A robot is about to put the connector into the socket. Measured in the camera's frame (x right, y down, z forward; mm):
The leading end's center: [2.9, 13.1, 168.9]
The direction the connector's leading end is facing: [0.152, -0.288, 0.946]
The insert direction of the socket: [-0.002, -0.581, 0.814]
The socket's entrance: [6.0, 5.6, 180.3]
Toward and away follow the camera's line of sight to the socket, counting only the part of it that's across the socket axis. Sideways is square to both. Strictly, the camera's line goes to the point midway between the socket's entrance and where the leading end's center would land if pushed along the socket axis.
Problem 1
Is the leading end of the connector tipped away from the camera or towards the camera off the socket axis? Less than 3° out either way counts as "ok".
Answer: Away
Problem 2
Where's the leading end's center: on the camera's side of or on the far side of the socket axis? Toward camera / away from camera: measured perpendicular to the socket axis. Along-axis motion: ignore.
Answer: Camera's side
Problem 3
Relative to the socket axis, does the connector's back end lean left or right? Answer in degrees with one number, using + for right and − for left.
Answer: -8
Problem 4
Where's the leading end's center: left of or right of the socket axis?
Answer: Left
